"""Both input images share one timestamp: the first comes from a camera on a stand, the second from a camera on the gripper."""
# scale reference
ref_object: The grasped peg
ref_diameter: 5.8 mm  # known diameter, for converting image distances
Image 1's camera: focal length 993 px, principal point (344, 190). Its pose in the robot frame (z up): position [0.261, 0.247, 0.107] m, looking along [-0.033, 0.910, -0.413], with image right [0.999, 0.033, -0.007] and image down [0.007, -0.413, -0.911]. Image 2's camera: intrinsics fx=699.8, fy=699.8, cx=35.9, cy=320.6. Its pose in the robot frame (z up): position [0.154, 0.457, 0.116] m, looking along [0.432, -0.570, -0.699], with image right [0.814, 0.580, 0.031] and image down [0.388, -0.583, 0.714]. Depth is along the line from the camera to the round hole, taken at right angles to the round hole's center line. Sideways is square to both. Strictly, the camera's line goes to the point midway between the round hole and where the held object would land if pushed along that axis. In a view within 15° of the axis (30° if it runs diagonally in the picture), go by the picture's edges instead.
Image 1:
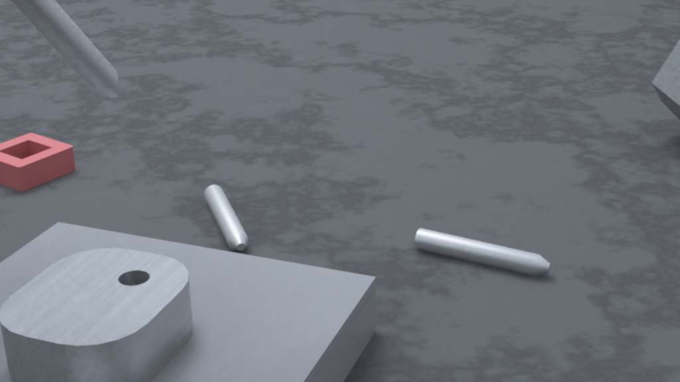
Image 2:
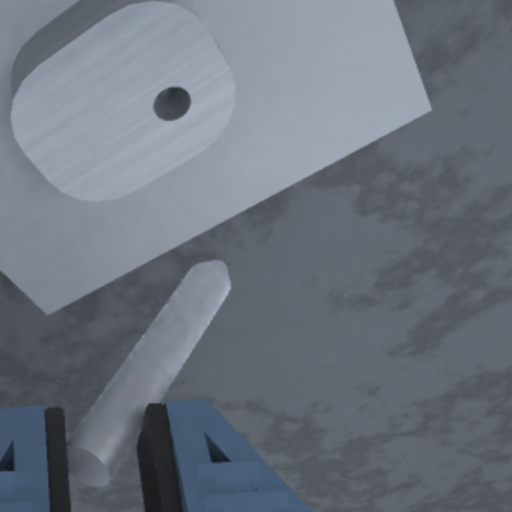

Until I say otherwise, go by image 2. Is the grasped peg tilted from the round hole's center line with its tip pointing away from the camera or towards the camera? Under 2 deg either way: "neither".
Away

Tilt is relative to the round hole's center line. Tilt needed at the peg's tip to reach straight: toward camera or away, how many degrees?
Toward, 16°

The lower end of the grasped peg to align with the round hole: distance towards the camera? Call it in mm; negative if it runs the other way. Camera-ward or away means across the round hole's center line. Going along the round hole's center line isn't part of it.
1.6

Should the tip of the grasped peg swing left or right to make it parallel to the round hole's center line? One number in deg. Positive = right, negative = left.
-30

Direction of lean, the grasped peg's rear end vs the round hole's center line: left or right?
Left
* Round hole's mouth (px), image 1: (134, 277)
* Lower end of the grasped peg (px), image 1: (116, 94)
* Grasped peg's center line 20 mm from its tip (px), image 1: (45, 14)
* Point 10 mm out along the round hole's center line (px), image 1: (129, 234)
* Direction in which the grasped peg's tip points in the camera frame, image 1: [0.48, 0.64, 0.60]
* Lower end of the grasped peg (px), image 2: (218, 267)
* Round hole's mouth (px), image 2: (172, 104)
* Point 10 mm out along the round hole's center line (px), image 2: (182, 134)
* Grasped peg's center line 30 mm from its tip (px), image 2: (116, 419)
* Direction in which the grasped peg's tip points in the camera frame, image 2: [0.53, -0.59, 0.61]
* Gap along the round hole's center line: 40.4 mm
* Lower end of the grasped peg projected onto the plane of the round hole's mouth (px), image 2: (169, 113)
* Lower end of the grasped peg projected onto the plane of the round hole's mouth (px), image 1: (136, 281)

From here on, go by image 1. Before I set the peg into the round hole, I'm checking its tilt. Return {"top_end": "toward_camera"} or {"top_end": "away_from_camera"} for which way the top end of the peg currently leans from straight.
{"top_end": "toward_camera"}
